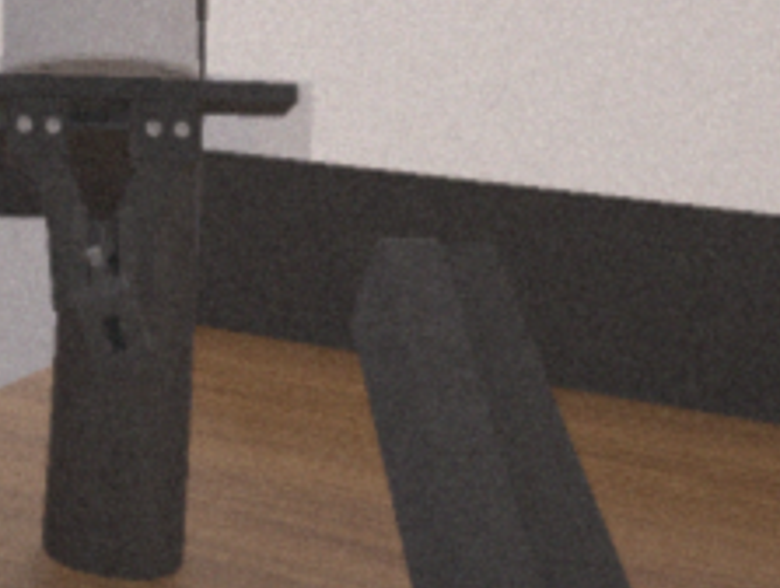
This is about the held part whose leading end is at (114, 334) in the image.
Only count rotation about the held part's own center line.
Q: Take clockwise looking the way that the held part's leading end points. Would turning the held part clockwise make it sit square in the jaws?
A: no
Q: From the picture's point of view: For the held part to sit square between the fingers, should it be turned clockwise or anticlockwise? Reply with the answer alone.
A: clockwise
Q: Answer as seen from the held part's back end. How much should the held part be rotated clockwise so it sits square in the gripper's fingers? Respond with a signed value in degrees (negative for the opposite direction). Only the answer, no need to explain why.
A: -22
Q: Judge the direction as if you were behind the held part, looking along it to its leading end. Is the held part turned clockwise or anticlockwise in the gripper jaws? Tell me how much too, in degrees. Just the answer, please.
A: 22 degrees clockwise
